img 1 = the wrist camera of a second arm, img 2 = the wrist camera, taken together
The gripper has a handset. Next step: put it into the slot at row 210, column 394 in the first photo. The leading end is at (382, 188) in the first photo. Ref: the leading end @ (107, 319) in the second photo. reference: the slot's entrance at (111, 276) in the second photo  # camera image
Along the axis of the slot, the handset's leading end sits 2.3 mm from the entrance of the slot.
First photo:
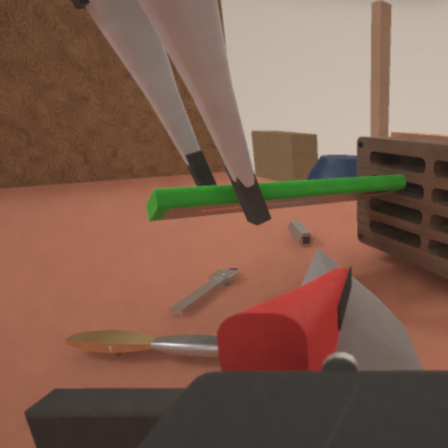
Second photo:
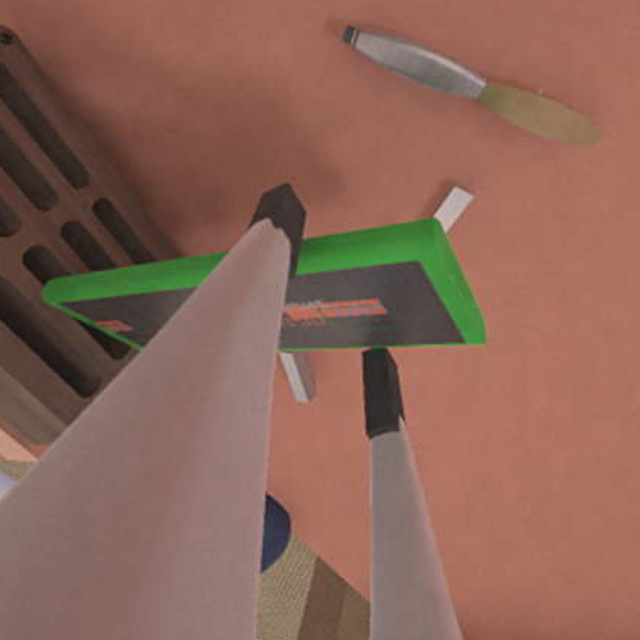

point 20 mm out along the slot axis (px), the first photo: (371, 213)
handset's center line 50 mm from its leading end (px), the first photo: (316, 193)
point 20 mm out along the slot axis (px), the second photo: (143, 268)
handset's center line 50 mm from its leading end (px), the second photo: (203, 311)
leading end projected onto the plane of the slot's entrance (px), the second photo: (103, 320)
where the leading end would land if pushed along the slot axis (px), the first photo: (384, 187)
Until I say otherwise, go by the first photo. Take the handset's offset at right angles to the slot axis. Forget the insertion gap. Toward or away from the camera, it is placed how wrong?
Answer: Too far away from the camera
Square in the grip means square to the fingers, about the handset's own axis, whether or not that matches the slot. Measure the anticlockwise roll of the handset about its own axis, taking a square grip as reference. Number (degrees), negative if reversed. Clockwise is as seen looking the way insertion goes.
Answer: +19
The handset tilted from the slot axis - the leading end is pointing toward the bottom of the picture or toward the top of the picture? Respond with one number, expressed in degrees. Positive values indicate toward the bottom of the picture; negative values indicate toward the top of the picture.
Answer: +1
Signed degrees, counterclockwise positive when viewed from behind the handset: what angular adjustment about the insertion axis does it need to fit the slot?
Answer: -19
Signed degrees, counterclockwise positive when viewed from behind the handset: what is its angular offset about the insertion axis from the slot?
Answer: +19
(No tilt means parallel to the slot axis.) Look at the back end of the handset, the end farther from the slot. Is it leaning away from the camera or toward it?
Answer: Away
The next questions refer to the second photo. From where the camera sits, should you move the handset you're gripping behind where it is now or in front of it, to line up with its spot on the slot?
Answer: Behind
